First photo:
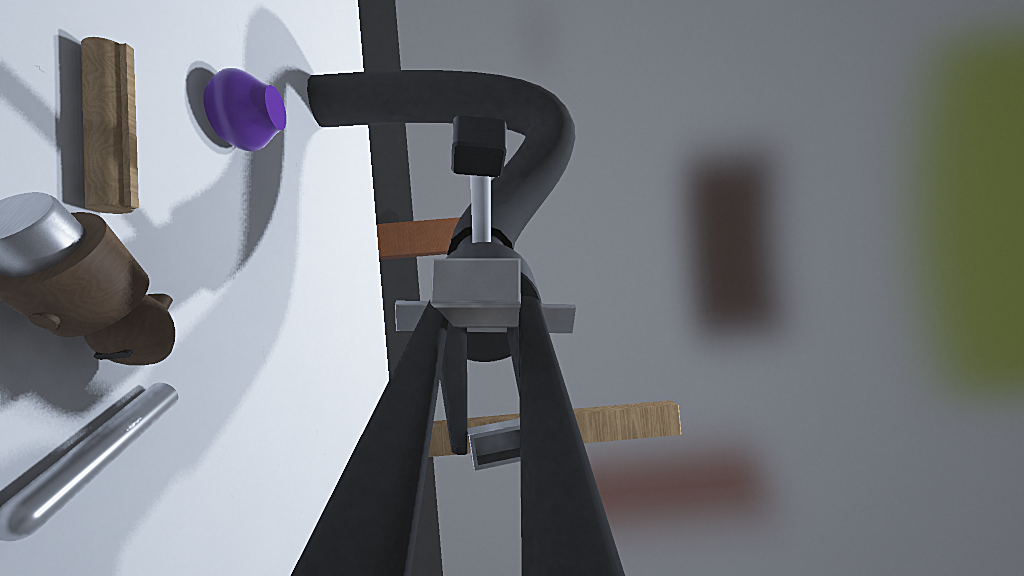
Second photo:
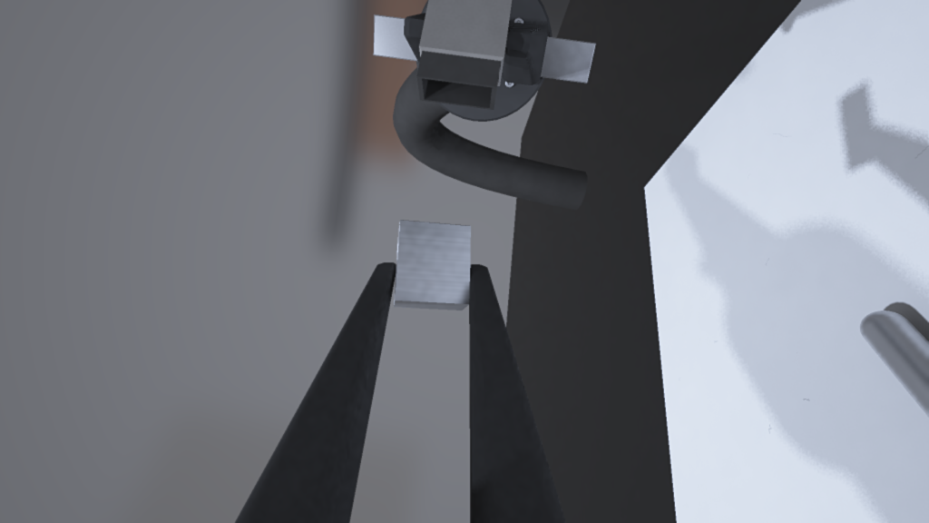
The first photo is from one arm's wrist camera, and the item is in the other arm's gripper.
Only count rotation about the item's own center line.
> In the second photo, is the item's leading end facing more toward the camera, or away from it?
Away
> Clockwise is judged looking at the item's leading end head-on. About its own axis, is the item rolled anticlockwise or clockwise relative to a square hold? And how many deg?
Anticlockwise, 10.1°
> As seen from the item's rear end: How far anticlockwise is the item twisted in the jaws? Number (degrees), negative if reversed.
-10.1
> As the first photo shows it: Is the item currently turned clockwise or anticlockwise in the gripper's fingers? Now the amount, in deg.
Anticlockwise, 10.1°
